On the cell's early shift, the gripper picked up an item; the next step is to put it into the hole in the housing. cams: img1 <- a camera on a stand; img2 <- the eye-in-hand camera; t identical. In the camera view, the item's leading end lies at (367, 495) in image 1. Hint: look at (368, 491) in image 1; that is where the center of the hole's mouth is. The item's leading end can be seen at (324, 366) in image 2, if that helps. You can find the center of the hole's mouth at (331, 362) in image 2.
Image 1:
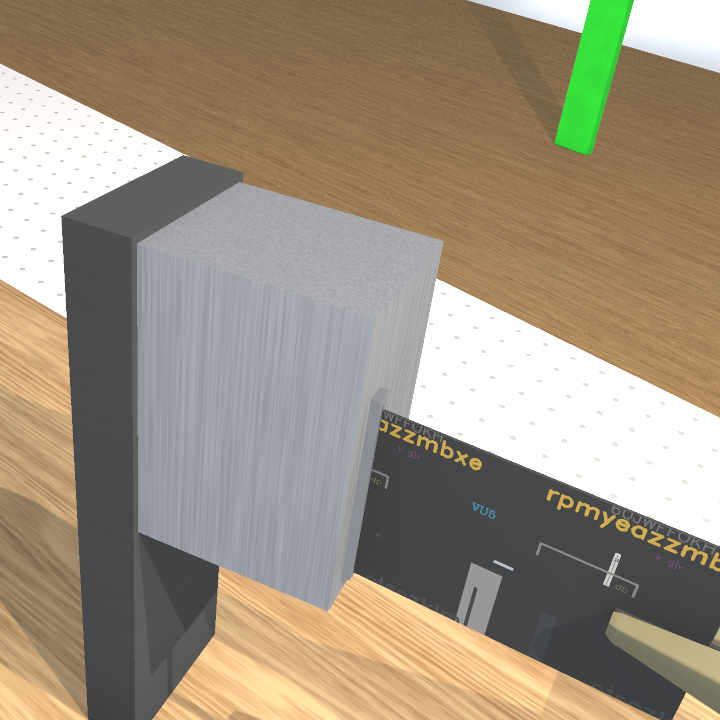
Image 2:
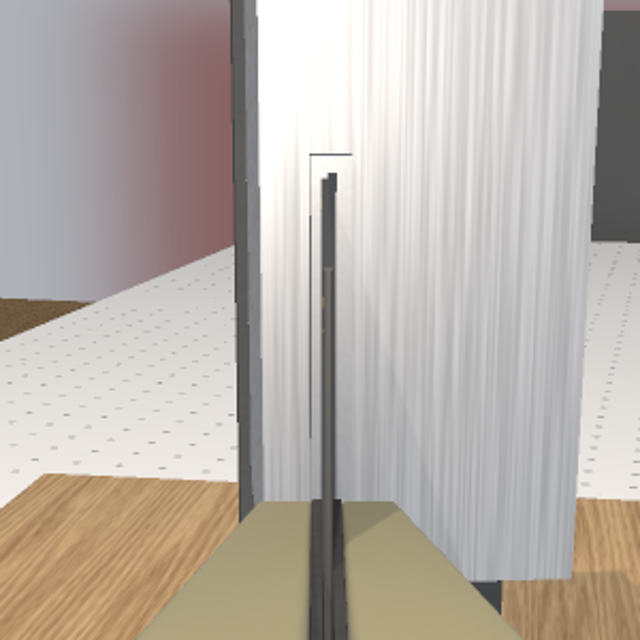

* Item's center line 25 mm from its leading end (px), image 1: (457, 535)
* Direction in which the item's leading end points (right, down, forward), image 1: [-0.88, -0.35, 0.32]
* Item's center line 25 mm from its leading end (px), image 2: (325, 408)
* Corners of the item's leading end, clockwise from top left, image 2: (321, 188), (327, 188), (327, 532), (321, 532)
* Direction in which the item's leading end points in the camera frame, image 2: [0.00, -0.30, 0.95]
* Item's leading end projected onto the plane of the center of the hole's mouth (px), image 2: (324, 366)
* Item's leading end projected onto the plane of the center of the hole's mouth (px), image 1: (366, 495)
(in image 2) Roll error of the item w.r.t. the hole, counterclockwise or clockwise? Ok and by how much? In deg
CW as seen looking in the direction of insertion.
0.0 deg
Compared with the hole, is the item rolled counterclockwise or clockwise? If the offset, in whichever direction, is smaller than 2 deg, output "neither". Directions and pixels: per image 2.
neither
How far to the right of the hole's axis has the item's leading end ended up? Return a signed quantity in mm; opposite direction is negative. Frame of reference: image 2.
-1
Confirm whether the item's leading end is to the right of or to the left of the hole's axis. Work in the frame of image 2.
Left
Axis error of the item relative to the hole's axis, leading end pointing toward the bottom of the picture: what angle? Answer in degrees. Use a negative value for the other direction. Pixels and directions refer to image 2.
-0.3
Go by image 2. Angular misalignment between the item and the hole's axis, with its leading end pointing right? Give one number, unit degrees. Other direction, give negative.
4.6
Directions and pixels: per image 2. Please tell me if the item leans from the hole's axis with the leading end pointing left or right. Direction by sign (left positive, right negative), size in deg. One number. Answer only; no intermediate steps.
-4.6
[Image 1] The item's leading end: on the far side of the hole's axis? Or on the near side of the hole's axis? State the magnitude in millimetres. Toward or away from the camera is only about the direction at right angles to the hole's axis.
0 mm
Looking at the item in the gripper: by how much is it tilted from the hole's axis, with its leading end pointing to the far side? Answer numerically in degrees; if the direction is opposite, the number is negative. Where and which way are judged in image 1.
3.3
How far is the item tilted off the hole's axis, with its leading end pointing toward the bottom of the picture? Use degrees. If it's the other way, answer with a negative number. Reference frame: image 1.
-3.3
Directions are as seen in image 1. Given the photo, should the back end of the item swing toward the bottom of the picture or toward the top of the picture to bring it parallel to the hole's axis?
Up
